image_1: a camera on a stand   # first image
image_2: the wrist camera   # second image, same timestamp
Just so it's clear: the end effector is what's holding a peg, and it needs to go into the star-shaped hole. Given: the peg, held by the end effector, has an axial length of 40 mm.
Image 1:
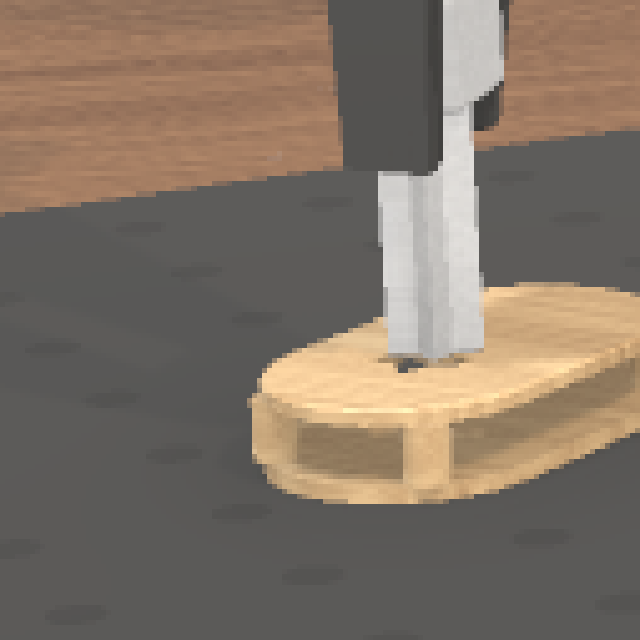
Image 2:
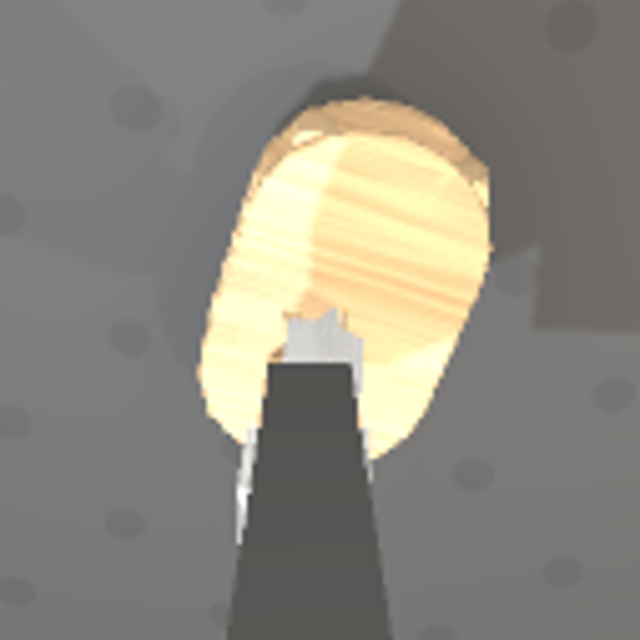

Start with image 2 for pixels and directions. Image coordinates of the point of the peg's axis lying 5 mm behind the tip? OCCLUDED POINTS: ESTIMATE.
(321,359)
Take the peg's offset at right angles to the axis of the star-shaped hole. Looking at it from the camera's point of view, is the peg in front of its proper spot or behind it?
front
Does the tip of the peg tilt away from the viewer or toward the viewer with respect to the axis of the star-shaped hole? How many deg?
toward, 0.5°
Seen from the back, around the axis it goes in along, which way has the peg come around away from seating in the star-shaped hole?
Counterclockwise
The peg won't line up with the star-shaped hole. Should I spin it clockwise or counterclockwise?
Spin it 17.9° clockwise.
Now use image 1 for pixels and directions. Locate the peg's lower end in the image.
(436,349)
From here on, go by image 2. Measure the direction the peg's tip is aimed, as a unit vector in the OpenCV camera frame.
[0.04, -0.61, 0.79]
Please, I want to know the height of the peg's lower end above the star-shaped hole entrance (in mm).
0 mm
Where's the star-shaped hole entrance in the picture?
(315,347)
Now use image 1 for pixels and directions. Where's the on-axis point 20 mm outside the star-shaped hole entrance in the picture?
(413,174)
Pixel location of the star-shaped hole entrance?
(422,355)
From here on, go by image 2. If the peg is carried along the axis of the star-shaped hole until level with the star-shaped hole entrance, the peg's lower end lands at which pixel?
(323,336)
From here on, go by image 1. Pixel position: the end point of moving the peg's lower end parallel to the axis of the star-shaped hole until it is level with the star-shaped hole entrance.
(437,351)
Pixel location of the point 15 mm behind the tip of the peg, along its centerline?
(428,214)
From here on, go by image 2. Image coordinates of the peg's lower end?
(323,337)
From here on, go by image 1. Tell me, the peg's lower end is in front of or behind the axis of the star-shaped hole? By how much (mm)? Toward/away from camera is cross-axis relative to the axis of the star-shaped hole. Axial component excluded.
behind, 1 mm
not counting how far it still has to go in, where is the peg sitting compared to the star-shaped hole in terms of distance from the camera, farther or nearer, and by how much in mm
farther, 1 mm
